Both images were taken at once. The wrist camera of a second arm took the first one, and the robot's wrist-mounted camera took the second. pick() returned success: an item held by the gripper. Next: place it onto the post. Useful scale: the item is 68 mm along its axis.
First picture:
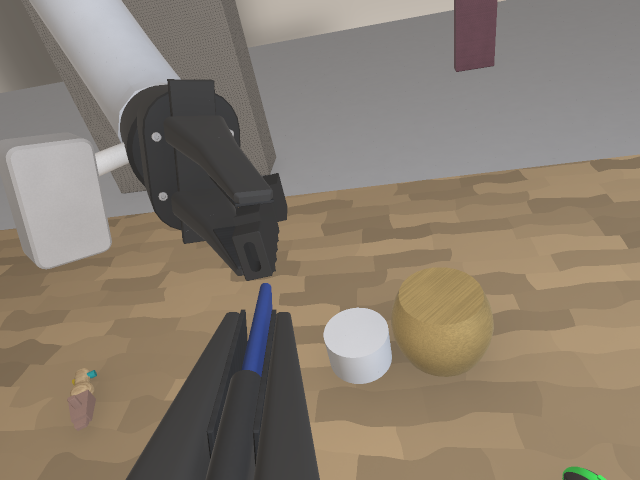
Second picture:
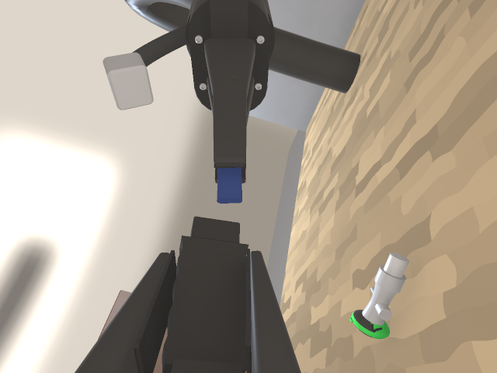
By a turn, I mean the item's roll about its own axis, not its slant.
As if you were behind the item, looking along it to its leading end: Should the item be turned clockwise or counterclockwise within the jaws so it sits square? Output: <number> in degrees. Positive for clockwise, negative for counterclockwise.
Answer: -15
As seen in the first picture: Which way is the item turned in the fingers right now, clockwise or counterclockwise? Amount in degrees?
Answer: Counterclockwise, 15°
